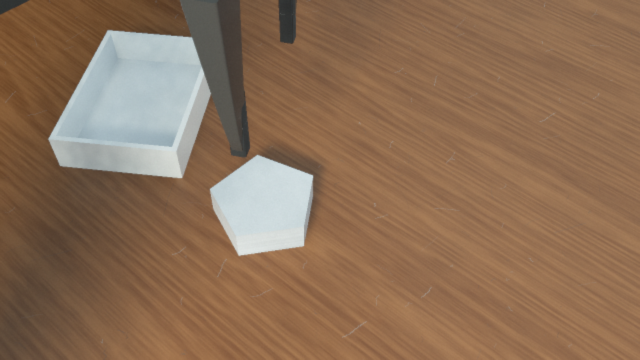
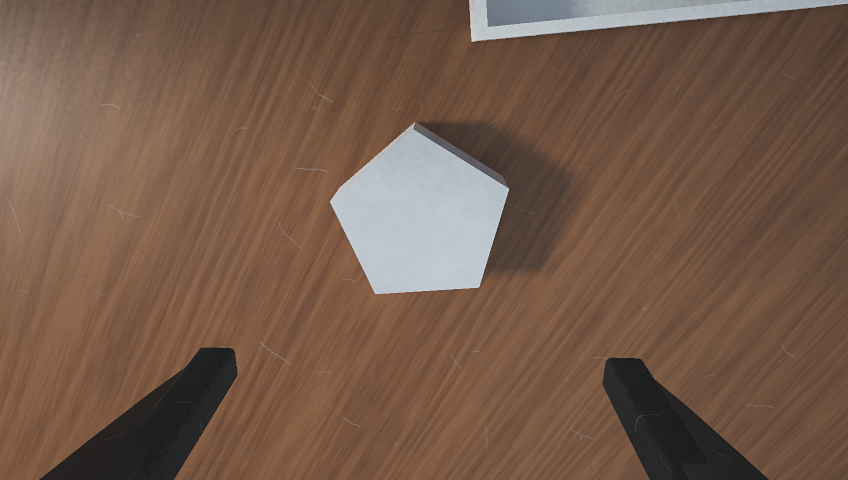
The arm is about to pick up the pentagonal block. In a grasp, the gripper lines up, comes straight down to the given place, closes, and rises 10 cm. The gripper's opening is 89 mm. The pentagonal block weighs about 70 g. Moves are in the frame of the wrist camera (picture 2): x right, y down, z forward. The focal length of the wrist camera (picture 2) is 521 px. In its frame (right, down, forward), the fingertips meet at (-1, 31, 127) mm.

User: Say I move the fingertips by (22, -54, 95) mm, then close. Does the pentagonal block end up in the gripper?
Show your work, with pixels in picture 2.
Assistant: Open fingertips: (368, 184) and (577, 188)
Their height above the table: 9 mm
Way in: a finger hits the pentagonal block at (362, 201).
Answer: No.
